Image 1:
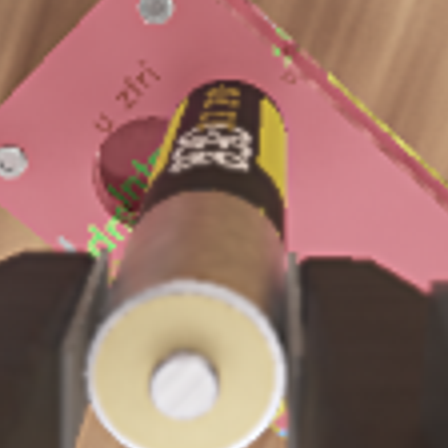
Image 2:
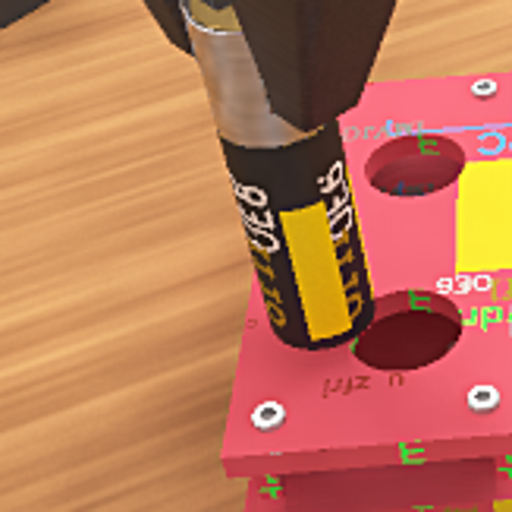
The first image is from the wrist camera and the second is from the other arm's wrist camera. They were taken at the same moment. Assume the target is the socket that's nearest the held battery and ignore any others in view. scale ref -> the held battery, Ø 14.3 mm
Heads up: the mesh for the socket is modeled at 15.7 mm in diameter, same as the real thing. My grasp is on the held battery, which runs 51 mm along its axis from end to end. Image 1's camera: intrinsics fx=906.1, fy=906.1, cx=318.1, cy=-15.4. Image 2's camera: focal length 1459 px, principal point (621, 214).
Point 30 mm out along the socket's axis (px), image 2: (370, 152)
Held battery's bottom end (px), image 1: (228, 133)
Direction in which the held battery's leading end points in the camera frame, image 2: [0.04, 0.76, 0.65]
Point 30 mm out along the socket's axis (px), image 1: (112, 300)
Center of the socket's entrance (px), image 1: (154, 175)
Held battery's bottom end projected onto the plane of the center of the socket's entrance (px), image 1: (228, 129)
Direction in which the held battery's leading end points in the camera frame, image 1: [-0.04, -0.19, 0.98]
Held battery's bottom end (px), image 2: (323, 314)
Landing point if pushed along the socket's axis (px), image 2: (325, 321)
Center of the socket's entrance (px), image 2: (405, 329)
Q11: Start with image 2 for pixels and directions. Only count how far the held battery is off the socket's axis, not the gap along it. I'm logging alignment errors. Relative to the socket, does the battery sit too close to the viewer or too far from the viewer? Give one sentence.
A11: It sits too far from the viewer.
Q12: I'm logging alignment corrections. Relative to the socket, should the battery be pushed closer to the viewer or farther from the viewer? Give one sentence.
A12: It should be pushed closer to the viewer.
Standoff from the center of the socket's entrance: 0.0015 m
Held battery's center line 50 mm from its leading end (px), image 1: (185, 378)
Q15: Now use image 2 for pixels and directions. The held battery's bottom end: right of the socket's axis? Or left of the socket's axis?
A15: Left
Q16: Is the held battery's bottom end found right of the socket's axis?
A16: No
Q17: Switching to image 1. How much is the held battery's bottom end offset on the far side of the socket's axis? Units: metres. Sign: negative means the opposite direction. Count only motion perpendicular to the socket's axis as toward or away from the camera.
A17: -0.0083
